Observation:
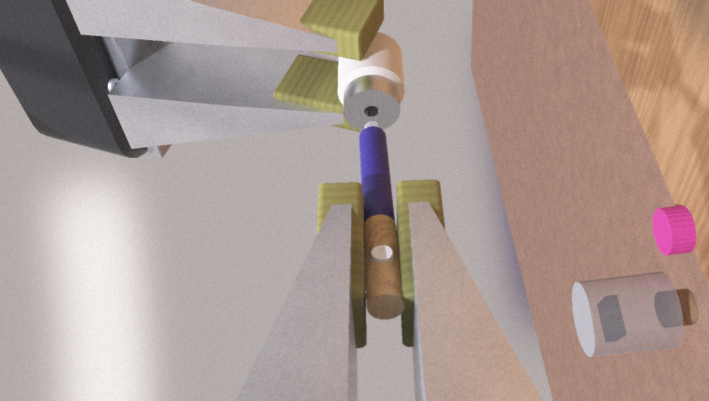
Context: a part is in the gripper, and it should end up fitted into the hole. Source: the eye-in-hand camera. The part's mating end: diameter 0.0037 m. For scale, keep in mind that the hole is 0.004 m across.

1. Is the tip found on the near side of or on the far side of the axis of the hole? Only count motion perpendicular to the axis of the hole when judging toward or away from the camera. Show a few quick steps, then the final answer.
Tip at (371, 126), hole at (371, 111)
Gap along the axis ≈ 9.3 mm
Pushed straight in, it lands at (371, 102)
Its miss has a component of 9.2 px to the near side
Scale that way ≈ 2.71 px/mm
Offset = 9.2 / 2.71 = 3.4 mm
Answer: Near side

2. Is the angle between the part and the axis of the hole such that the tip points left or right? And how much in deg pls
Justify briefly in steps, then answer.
Tip at (371, 126)
50 mm back along its center line: (382, 261)
If it were straight, that would be at (376, 293)
The difference has a component of 6.8 px right
At about 4.8 px/mm, that's 6.8 / 4.8 = 1.4 mm
Its rear end leans asin(1.4 / 50) = 2° that way, so its tip points left
Answer: Left, 2°

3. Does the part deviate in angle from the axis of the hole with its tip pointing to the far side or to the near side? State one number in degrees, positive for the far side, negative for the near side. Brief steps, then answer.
Tip at (371, 126)
50 mm back along its center line: (382, 261)
If it were straight, that would be at (376, 293)
The difference has a component of 27.2 px to the near side
At about 2.57 px/mm, that's 27.2 / 2.57 = 10.6 mm
Its rear end leans asin(10.6 / 50) = 12° that way, so its tip points to the far side
Answer: 12
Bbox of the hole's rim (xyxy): [364, 105, 378, 116]
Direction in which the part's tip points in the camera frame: [-0.02, -0.63, 0.78]
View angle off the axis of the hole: 44°
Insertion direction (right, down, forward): [0.00, -0.78, 0.63]
